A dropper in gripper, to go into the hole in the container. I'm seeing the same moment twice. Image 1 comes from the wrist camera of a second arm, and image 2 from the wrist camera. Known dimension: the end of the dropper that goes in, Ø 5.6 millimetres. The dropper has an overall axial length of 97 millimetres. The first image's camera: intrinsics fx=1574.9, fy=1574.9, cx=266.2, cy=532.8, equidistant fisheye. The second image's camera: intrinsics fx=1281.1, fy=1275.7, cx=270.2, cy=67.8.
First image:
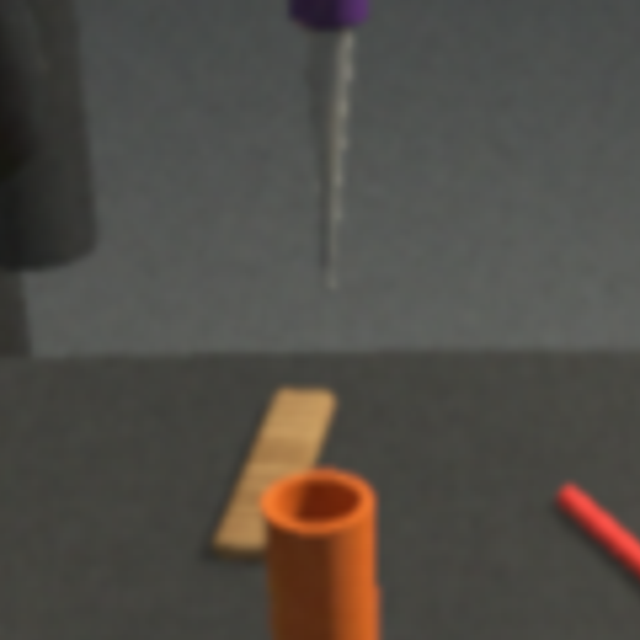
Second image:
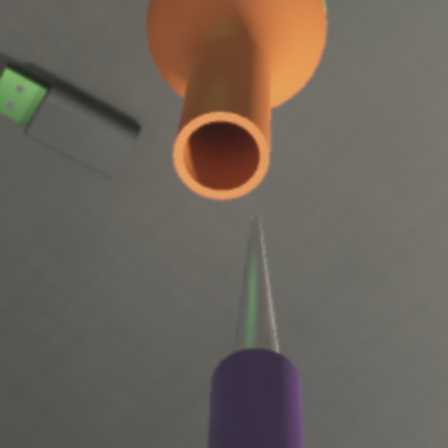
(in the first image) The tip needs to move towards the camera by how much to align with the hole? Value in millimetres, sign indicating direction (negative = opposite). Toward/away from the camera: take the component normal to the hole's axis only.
6.2
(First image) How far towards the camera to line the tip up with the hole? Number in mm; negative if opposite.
6.2
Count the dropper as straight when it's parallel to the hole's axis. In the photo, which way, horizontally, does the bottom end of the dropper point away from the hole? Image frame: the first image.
Left
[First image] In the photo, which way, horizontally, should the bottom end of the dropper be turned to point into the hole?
Right
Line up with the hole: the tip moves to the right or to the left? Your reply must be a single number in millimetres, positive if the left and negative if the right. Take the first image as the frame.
2.4
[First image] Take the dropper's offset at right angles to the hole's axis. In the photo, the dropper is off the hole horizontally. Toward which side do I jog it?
The left side
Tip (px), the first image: [327, 289]
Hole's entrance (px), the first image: [317, 500]
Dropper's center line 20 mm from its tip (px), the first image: [327, 137]
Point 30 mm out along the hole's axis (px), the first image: [307, 287]
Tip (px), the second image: [255, 219]
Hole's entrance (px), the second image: [221, 156]
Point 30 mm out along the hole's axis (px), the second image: [210, 252]
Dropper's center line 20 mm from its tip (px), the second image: [255, 304]
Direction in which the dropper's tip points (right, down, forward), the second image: [-0.01, -0.38, 0.92]
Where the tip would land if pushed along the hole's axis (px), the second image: [259, 136]
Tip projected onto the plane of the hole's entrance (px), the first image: [334, 475]
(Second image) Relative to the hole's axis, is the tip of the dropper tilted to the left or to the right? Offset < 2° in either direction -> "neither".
neither
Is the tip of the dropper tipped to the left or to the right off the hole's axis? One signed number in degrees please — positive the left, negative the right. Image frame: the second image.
1.4
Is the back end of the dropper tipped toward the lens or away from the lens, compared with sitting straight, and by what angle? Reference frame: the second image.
Away from the lens, 2.0°
